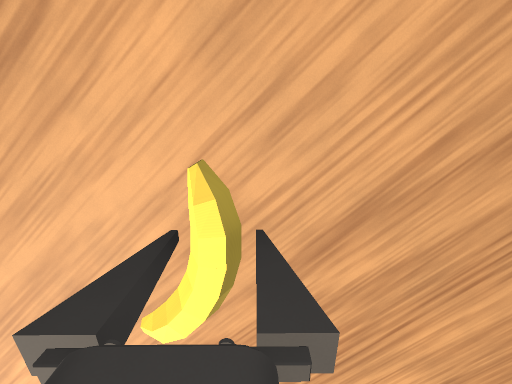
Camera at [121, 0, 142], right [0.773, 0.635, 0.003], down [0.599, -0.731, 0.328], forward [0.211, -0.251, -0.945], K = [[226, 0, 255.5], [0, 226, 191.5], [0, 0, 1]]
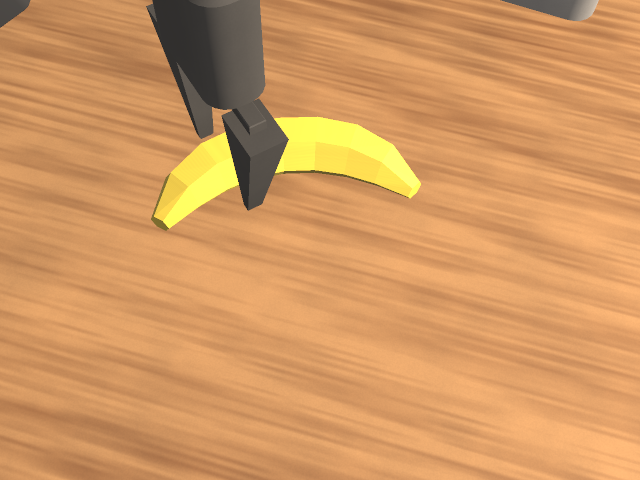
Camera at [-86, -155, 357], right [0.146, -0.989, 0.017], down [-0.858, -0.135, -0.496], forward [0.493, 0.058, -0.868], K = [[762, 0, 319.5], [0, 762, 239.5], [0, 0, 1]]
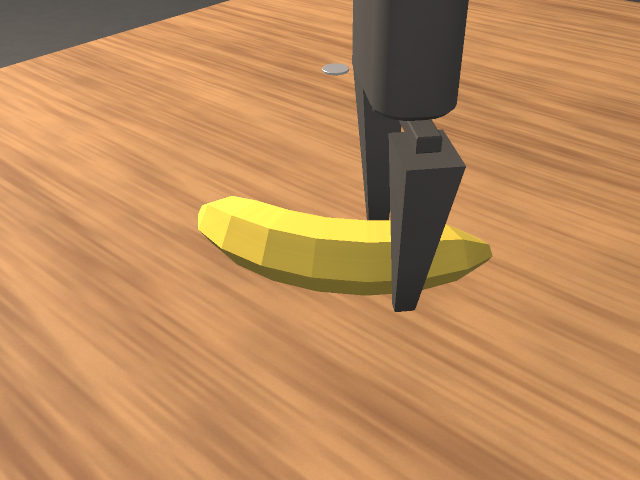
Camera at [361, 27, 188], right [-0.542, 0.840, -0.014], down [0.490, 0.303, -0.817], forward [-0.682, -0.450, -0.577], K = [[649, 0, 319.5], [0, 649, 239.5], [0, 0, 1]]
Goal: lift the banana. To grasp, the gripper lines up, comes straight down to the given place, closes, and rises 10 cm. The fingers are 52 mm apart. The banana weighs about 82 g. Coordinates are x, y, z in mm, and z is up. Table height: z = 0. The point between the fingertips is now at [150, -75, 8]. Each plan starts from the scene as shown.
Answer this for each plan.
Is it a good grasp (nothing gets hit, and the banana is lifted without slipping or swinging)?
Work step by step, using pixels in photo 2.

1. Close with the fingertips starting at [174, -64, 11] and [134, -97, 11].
Open fingertips: [217, 128] and [262, 194]
Their height above the table: 11 mm
Way in: clear.
The fingers overlap it by 18 mm from their tips.
Width at the pads: 34 mm
Once gripped, the pads press on it about 10° from head-on.
Weight: about 82 g
Center of mass: [282, 159], 21 mm horizontally from the middle of where it's gripped
The pads can hold that.
Answer: Yes

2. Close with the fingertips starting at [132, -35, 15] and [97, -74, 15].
Open fingertips: [148, 178] and [203, 243]
Their height above the table: 15 mm
Way in: clear.
The fingers overlap it by 4 mm from their tips.
They meet a corner or a slope.
That's too steep for friction to hold.
Answer: No

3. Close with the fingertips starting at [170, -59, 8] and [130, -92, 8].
Open fingertips: [207, 136] and [251, 202]
Their height above the table: 8 mm
Way in: clear.
The fingers overlap it by 21 mm from their tips.
Width at the pads: 33 mm
Once gripped, the pads press on it head-on.
Weight: about 82 g
Center of mass: [282, 159], 30 mm horizontally from the middle of where it's gripped
The pads can hold that.
Answer: Yes
